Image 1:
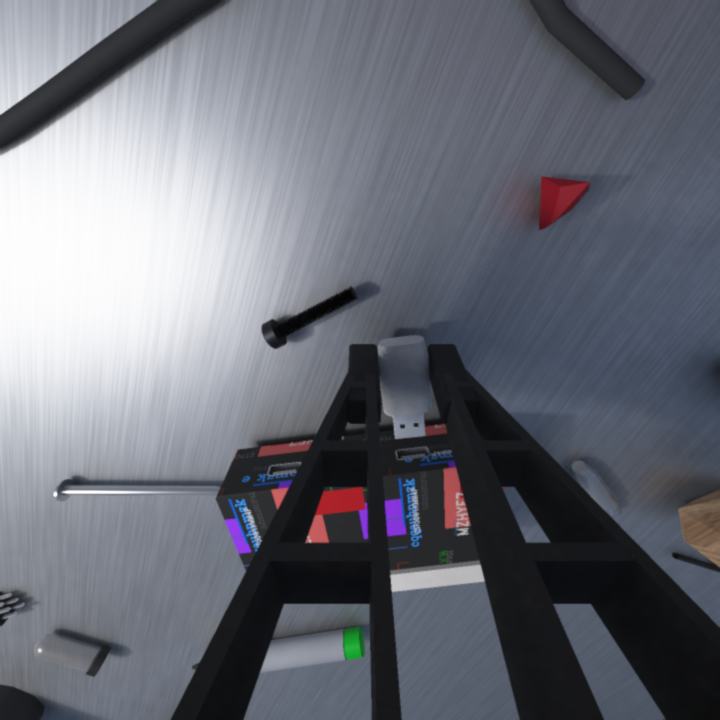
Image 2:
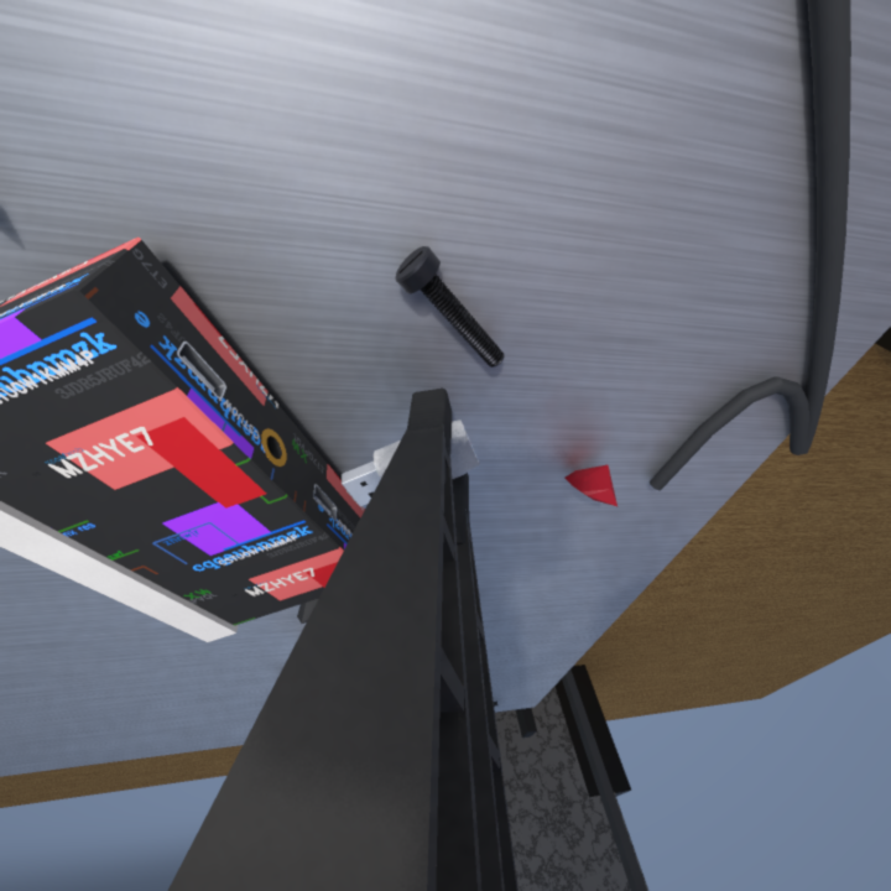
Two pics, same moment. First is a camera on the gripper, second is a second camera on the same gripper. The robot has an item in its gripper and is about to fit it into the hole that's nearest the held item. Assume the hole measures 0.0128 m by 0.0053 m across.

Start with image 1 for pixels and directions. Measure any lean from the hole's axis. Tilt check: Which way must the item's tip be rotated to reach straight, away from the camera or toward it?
The tip must be rotated 2.8° away from the camera.
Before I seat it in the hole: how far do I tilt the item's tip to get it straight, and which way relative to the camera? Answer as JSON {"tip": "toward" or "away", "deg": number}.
{"tip": "away", "deg": 2.8}
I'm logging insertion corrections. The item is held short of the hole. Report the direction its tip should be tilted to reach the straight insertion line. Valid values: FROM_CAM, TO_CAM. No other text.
FROM_CAM
